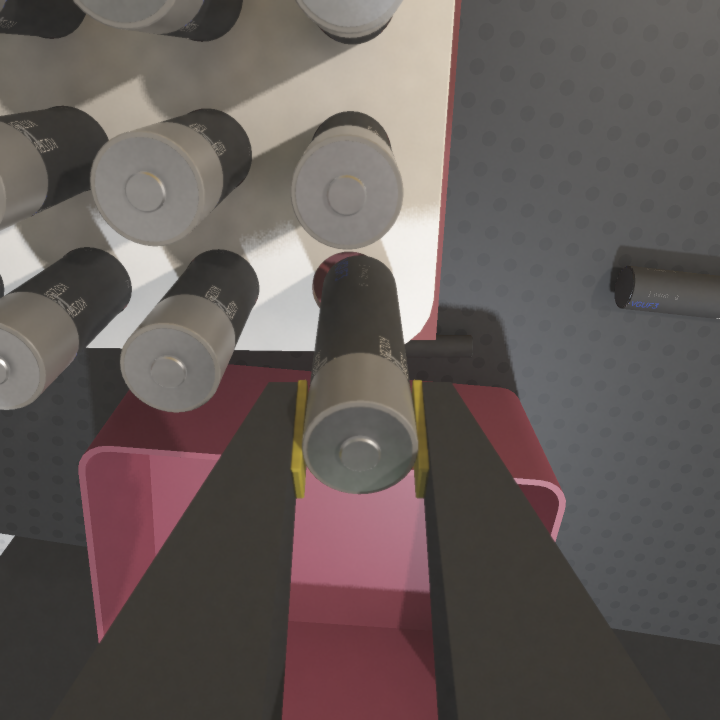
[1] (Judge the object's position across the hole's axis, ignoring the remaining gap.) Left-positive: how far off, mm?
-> -2.6 mm

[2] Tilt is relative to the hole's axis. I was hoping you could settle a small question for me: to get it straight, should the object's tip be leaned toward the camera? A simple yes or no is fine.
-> No

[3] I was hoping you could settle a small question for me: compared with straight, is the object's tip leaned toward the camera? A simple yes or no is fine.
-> Yes
